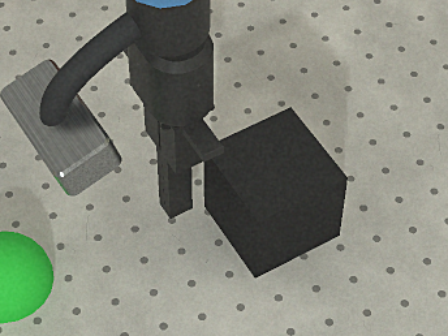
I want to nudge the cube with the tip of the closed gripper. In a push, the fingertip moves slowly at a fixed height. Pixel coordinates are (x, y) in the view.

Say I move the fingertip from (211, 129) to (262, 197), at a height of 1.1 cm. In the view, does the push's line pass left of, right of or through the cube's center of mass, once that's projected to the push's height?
Through it

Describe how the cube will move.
It slides along with almost no turn.
